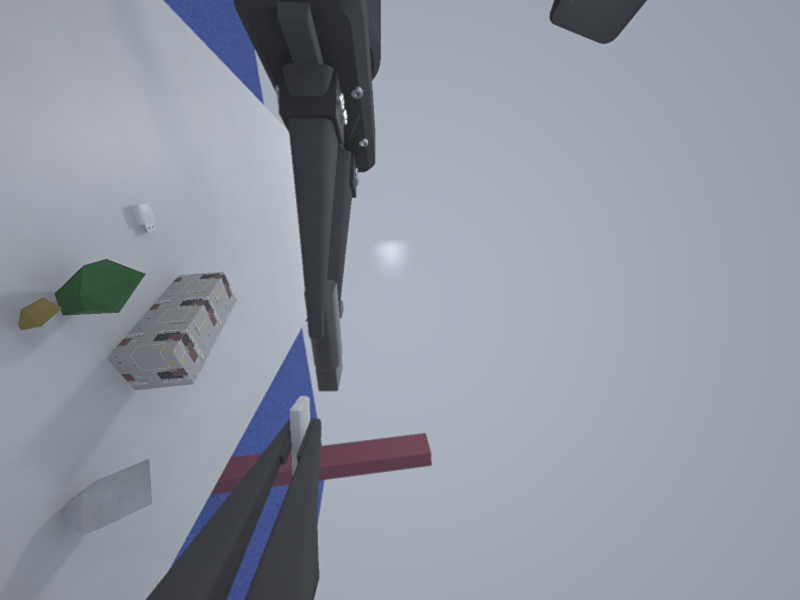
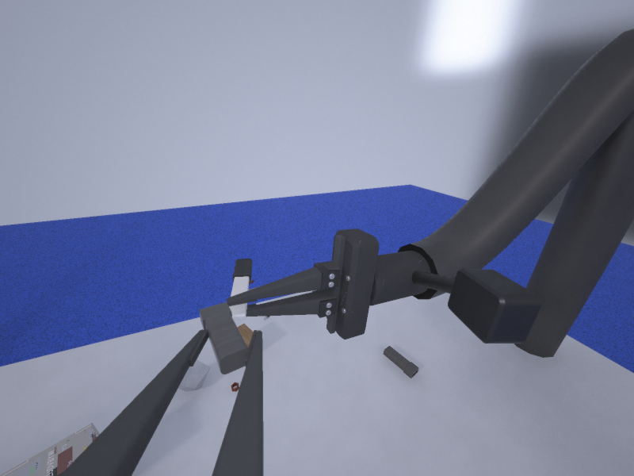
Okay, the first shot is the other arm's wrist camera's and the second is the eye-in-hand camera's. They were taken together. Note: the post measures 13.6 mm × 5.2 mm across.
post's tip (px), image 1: (299, 401)
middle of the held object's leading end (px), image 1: (331, 378)
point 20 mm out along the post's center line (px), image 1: (298, 358)
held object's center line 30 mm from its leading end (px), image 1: (325, 328)
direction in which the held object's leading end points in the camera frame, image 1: [-0.02, 0.88, 0.48]
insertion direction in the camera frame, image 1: [0.00, 0.99, 0.12]
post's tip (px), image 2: (236, 318)
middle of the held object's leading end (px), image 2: (213, 311)
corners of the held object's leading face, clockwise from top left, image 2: (198, 309), (226, 301), (227, 312), (200, 321)
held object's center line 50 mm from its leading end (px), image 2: (235, 361)
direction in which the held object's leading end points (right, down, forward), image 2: [-0.56, -0.30, 0.77]
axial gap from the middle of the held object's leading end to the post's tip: 5.4 mm
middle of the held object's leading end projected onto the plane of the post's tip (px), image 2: (215, 306)
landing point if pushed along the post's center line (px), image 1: (331, 389)

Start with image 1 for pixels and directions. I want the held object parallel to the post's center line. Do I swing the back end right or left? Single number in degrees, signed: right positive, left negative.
5

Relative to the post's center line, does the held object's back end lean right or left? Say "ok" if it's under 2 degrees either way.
left

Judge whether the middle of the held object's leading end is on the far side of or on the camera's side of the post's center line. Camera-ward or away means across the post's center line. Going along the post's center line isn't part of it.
far side

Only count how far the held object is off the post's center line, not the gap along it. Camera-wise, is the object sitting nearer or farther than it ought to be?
farther

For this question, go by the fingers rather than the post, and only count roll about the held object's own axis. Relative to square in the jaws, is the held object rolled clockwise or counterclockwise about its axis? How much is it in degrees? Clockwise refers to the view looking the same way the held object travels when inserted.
0 degrees

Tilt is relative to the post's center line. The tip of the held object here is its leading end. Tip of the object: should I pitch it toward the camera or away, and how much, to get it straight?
Toward, 21°

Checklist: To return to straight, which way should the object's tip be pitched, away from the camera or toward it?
The tip should be pitched 21° toward the camera.
